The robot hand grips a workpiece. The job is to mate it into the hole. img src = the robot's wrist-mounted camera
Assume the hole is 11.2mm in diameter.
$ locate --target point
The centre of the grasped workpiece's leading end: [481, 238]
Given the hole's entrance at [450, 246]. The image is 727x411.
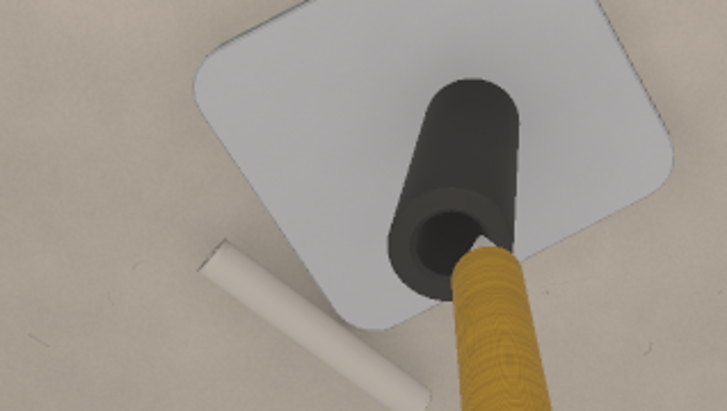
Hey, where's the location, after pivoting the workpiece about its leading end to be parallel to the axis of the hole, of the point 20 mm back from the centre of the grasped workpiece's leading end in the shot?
[473, 306]
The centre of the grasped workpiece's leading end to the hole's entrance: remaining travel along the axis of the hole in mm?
8.2 mm
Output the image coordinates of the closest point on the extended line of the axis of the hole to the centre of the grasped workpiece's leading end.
[446, 271]
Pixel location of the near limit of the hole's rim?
[455, 214]
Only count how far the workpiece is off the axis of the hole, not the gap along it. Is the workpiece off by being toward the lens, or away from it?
Toward the lens, 6.0 mm.
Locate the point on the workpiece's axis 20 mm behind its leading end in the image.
[491, 304]
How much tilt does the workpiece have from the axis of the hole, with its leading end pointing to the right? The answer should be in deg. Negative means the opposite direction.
-6
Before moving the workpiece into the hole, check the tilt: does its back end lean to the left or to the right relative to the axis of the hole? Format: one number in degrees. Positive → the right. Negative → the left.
6
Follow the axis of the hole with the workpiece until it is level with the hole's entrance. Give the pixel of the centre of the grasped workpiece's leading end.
[484, 214]
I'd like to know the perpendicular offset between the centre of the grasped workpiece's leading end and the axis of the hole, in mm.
7.5 mm
